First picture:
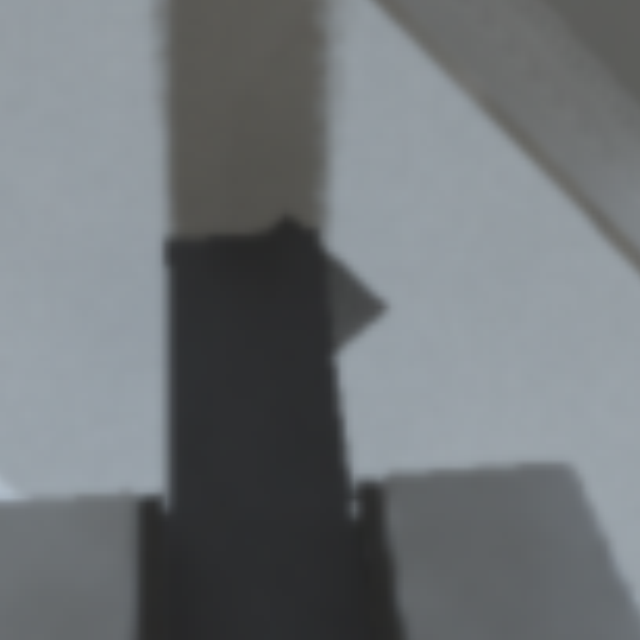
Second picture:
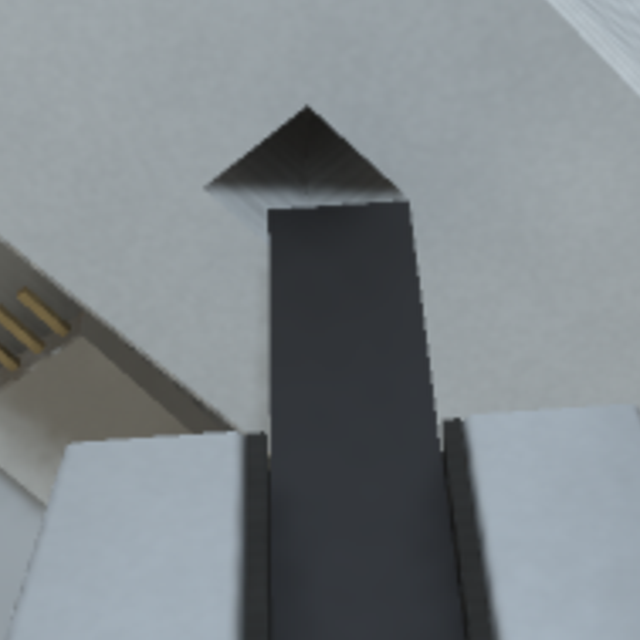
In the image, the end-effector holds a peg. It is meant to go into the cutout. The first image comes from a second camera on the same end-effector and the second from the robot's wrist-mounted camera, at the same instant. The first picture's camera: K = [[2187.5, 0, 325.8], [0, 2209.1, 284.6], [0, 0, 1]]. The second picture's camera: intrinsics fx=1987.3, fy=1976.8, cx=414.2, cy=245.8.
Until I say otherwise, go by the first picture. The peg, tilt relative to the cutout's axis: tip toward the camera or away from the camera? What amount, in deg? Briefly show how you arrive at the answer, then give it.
If it were straight, the peg would be seen about 30° from end-on
It's seen about 33° from end-on
Its tail end leans 33 - 30 = 3° away from the camera, so its tip points toward the camera
Final answer: 3° toward
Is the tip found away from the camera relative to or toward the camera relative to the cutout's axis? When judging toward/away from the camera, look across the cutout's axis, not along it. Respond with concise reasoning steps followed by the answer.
The first picture: tip at [246, 299], cutout at [282, 309]
The second picture: tip at [342, 263], cutout at [304, 192]
Let g be the gap along the axis, d the offset away from the first picture's camera, and s the offset to the right in the first picture
s ≈ -2.0 mm
In the first picture it looks -1.0 mm out along the axis: 0.51 g + 0.86 d + 0.01 s = -1.0
In the second picture it looks 4.6 mm out along the axis: 0.55 g - 0.82 d + 0.17 s = 4.6
Solving: g = 3.9 mm, d = -3.4 mm
Final answer: toward
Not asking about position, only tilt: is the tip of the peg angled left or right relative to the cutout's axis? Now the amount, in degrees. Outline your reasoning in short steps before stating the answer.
Tip at [246, 299]
20 mm back along its center line: [260, 511]
If it were straight, that would be at [278, 496]
The difference has a component of 20.1 px left
At about 19.5 px/mm, that's 20.1 / 19.5 = 1.0 mm
Its tail end leans asin(1.0 / 20) = 3° that way, so its tip points right
Final answer: 3° right
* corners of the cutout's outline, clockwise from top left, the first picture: [173, 310], [287, 211], [391, 308], [278, 402]
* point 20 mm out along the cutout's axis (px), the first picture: [318, 499]
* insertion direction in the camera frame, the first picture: [-0.11, -0.49, 0.86]
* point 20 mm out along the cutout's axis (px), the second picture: [296, 381]
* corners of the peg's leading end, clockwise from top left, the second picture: [268, 209], [409, 200], [414, 315], [278, 325]
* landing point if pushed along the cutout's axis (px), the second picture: [343, 230]
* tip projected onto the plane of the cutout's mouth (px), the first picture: [241, 267]
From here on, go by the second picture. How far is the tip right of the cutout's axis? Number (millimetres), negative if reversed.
+2.6
